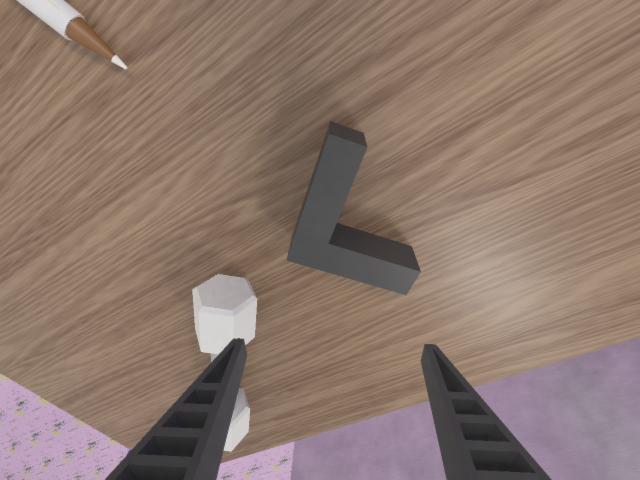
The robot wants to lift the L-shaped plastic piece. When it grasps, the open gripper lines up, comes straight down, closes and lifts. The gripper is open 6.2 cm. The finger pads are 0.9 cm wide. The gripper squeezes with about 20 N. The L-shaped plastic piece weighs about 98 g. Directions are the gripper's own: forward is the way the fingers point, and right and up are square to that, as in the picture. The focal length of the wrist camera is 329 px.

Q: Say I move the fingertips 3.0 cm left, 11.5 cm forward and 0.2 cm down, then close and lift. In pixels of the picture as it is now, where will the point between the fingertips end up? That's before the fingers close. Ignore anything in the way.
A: (289, 208)

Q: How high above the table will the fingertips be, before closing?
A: 1.8 cm

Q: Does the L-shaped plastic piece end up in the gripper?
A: No.

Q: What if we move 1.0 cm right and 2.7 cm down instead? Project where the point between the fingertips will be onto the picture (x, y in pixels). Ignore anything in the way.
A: (358, 397)

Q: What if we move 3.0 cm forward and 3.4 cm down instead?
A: (333, 346)

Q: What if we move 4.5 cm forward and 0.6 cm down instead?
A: (334, 282)

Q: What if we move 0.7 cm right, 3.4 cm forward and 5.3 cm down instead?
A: (346, 366)
